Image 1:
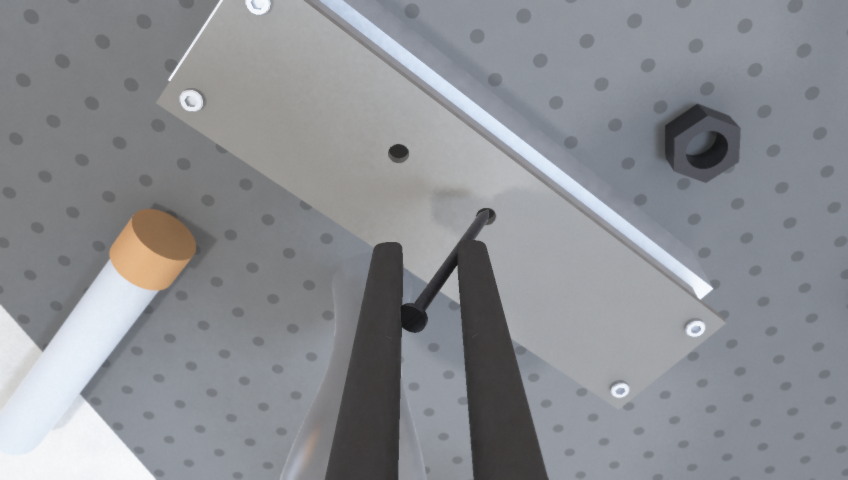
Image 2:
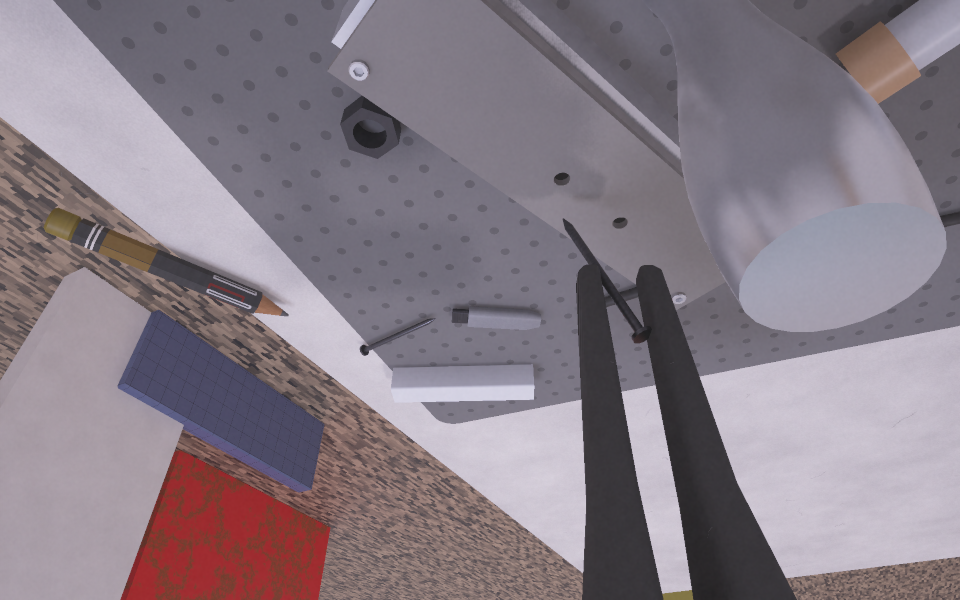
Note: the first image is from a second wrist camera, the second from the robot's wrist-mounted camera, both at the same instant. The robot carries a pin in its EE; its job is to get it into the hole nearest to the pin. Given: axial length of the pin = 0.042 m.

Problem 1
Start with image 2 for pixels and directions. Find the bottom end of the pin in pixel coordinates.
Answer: (562,218)

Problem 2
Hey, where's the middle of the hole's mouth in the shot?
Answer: (562,179)

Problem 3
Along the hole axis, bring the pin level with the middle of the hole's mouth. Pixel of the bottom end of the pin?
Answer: (560,197)

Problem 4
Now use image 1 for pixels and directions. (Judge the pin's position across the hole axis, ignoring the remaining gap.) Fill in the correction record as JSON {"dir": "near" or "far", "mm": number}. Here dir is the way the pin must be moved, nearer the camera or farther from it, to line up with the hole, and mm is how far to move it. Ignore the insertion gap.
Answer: {"dir": "far", "mm": 6.5}

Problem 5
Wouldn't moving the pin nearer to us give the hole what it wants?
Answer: No

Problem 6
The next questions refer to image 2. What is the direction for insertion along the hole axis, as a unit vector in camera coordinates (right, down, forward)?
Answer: [0.01, -0.76, 0.65]

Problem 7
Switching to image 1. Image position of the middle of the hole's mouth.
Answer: (485,216)

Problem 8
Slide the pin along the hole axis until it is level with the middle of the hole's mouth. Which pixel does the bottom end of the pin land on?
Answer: (485,190)

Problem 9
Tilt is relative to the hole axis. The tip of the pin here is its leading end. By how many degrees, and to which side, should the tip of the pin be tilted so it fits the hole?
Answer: 21.4° to the left

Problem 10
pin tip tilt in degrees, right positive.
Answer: 21.4

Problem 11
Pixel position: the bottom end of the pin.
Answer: (488,210)

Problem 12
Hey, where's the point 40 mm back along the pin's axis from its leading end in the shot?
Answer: (416,311)

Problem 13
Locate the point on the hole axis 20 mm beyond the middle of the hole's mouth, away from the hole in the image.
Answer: (493,265)

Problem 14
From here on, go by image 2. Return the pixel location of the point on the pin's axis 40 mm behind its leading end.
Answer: (638,328)

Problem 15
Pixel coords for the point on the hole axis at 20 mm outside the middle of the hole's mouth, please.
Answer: (568,229)

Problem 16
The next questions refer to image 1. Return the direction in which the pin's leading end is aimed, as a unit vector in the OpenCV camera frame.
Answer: [0.37, -0.46, 0.81]

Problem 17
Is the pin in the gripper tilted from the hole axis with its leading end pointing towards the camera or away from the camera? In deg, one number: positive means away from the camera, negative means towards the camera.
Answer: +5.5
